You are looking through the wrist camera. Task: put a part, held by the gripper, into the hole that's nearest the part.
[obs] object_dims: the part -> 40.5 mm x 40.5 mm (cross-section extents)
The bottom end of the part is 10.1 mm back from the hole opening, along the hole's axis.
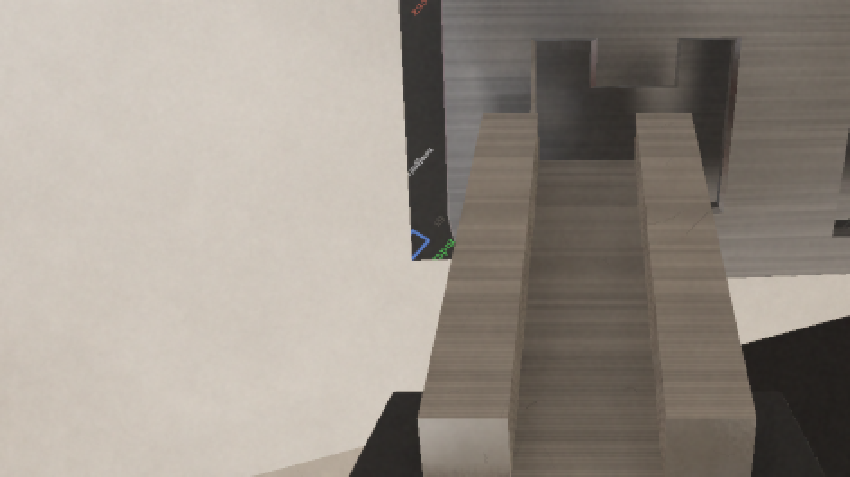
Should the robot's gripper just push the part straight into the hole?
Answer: Not yet. Tilt the part's back end 5° to the right, pivoting on its tip. Shift the part 12.2 mm to the right and 7.4 mm nearer to the camera. Then push it straight in.
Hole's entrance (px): x=632, y=131
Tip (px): x=587, y=199
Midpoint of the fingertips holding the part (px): x=587, y=427
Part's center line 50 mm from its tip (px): x=587, y=402
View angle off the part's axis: 36°
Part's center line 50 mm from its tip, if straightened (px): x=617, y=394
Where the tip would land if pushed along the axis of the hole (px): x=582, y=172
